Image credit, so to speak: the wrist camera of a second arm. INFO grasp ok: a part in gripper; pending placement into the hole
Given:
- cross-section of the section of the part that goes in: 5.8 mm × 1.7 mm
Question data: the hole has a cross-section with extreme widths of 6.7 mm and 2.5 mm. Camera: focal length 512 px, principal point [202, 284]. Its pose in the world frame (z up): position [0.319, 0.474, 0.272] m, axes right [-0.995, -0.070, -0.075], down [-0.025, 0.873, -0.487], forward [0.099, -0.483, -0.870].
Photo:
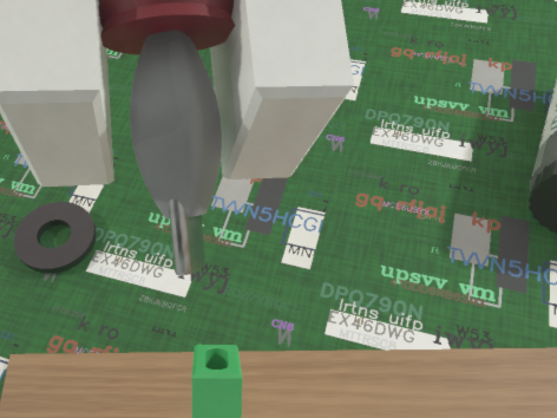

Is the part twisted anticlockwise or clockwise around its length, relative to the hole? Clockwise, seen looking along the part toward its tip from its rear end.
clockwise

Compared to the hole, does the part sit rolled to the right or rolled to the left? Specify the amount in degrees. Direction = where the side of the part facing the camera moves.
left, 18.1°

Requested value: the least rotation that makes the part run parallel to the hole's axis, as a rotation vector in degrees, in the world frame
[-2, -4, -4]

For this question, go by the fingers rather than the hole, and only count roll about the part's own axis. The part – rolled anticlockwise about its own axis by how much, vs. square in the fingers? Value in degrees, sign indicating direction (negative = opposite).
-26.7

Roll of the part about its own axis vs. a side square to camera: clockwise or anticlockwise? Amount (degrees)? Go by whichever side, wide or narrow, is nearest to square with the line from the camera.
clockwise, 21.4°

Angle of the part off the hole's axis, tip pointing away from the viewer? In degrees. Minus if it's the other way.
-2.3

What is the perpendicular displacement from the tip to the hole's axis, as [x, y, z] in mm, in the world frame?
[-2.4, -2.7, -2.9]

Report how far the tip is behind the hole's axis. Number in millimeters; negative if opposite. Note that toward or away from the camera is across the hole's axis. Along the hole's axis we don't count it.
-3.8

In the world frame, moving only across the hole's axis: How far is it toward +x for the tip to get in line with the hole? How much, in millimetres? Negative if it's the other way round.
-2.4

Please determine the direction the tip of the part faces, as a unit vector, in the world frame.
[-0.09, 0.75, -0.65]

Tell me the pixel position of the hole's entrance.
[216, 357]

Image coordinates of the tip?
[191, 270]

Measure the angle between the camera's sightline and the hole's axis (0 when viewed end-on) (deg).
68.1°

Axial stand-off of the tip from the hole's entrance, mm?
11.1 mm

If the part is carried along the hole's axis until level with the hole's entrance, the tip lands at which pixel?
[191, 370]

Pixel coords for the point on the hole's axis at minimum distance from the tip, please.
[217, 262]
